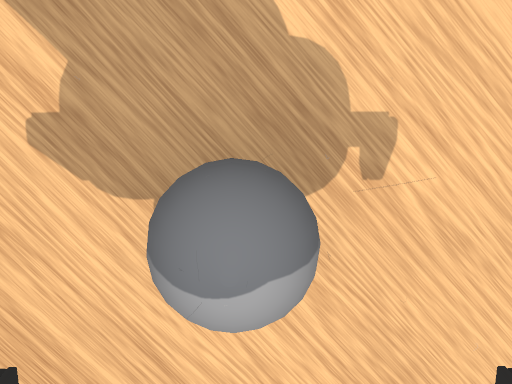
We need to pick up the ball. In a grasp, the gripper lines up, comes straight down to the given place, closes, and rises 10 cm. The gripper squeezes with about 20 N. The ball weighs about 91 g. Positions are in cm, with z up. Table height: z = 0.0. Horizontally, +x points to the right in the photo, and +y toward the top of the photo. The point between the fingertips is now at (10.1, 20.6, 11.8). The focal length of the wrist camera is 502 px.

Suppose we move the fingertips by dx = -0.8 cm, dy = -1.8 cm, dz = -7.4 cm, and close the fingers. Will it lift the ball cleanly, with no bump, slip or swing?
No.

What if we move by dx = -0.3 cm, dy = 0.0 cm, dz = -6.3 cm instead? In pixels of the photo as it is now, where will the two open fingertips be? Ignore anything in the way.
(94, 270) and (401, 270)
